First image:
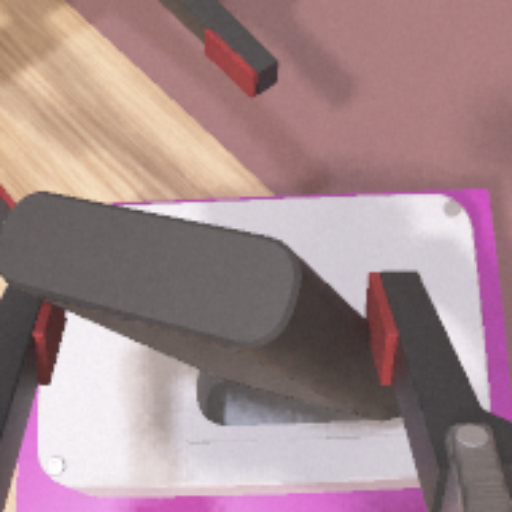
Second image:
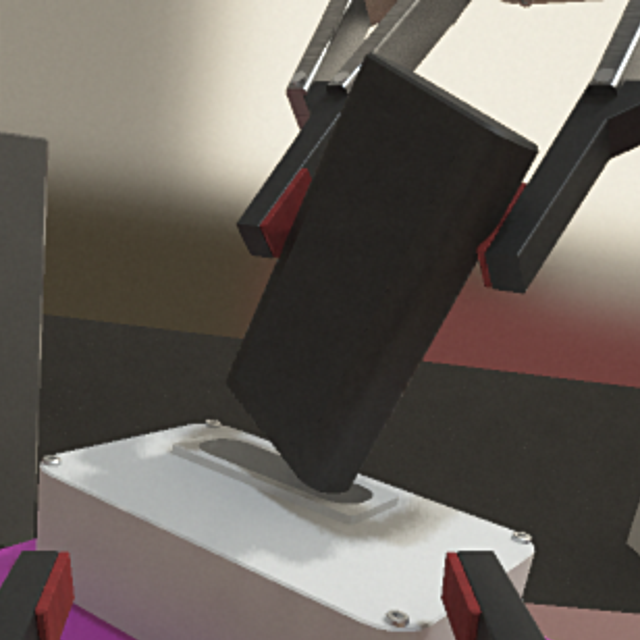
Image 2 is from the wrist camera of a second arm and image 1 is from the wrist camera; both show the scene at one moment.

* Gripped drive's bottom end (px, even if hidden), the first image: (305, 366)
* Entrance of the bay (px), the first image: (307, 387)
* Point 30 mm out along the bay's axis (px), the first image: (311, 362)
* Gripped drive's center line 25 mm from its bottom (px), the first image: (273, 346)
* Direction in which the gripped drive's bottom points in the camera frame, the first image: [0.38, 0.29, 0.88]
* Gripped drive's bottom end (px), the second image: (284, 433)
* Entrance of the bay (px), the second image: (282, 469)
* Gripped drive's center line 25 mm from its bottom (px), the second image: (321, 357)
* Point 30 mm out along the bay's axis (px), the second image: (298, 368)
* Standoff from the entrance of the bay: 1.18 cm
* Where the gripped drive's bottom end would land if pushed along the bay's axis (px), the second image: (278, 471)
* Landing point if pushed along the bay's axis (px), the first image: (304, 375)

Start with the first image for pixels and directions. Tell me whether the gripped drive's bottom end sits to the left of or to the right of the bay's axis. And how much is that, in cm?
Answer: 0.07 cm left

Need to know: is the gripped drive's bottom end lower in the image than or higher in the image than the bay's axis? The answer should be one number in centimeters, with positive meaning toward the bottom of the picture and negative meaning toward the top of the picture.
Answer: -0.32

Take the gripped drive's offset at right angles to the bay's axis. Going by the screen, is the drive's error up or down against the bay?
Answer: The error is up on the screen.

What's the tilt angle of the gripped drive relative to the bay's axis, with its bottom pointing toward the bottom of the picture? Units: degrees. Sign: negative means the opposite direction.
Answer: -1

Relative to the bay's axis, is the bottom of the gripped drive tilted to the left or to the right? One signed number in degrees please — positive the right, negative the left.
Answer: 18

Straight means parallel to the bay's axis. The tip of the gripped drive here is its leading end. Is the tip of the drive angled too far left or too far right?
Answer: Too far right

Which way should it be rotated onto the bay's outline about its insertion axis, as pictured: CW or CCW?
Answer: CCW

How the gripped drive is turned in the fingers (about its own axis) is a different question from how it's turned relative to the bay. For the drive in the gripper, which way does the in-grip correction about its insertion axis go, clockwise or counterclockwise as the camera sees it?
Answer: counterclockwise

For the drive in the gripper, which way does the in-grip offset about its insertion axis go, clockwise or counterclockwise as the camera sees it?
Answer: clockwise

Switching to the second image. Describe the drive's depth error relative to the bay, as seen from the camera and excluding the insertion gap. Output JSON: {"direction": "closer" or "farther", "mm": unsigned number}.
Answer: {"direction": "closer", "mm": 3.0}

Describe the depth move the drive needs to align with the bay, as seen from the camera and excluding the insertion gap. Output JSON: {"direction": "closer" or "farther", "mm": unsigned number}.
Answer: {"direction": "farther", "mm": 3.0}
